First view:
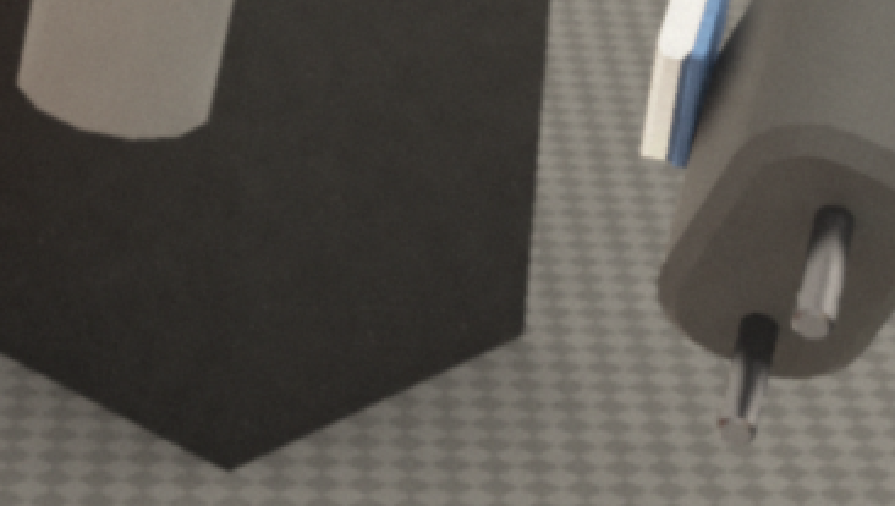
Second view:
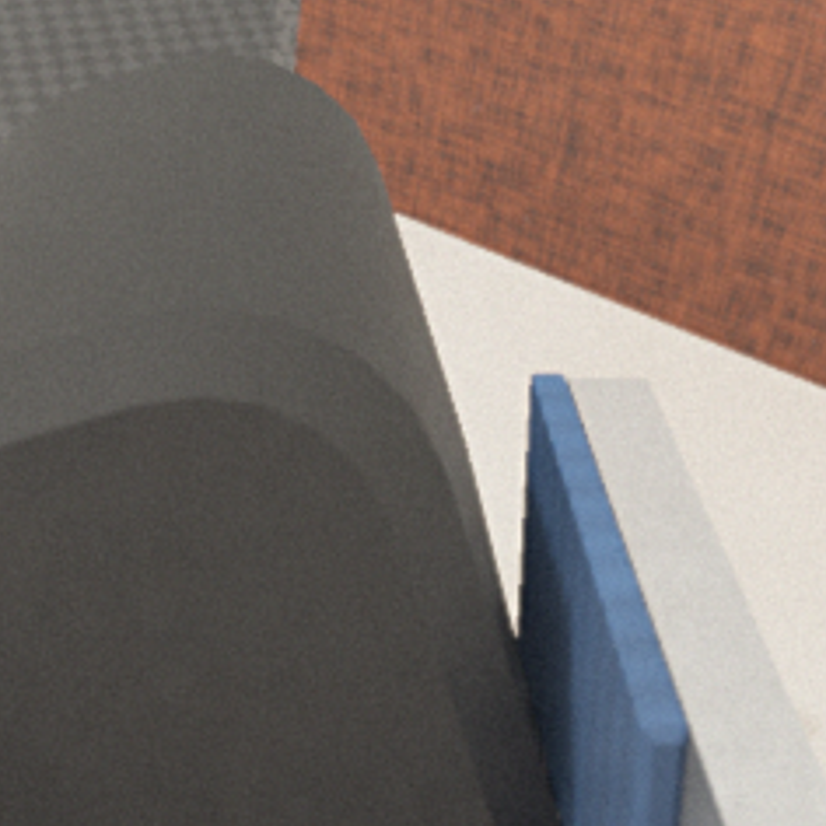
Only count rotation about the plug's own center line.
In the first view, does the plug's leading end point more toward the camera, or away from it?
toward
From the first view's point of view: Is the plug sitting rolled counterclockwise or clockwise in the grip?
clockwise
